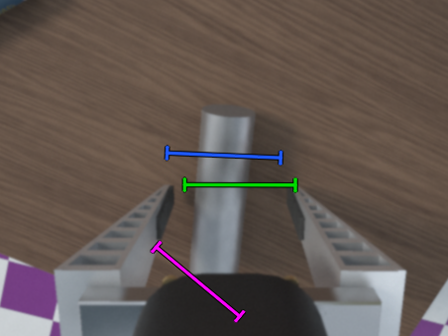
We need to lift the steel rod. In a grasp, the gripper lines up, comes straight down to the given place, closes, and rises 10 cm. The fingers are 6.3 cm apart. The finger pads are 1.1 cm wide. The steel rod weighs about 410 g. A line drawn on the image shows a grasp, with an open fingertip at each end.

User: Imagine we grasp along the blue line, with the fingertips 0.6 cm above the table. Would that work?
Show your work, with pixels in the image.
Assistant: Open fingertips: [167, 152] and [280, 157]
Way in: clear.
The fingers overlap it by 2.1 cm from their tips.
Width at the pads: 2.7 cm
Once gripped, the pads press on it head-on.
Weight: about 410 g
Center of mass: [221, 192], 1.8 cm horizontally from the middle of where it's gripped
The pads can hold that.
Answer: Yes
